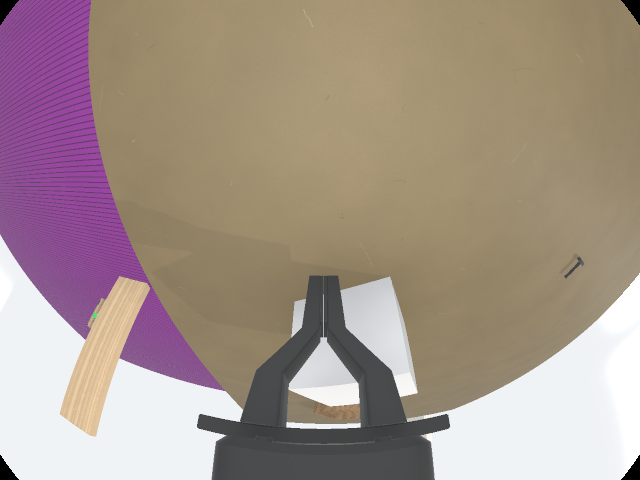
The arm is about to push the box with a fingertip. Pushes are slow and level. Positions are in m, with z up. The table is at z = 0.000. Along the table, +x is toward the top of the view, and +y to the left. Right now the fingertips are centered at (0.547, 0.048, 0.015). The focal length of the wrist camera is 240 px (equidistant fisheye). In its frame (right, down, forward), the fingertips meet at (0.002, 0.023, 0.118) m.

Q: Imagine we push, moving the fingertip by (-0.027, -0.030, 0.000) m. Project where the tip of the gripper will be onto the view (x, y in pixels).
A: (373, 313)

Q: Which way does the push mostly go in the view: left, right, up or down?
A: right

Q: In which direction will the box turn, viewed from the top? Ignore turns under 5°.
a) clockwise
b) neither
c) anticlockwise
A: a
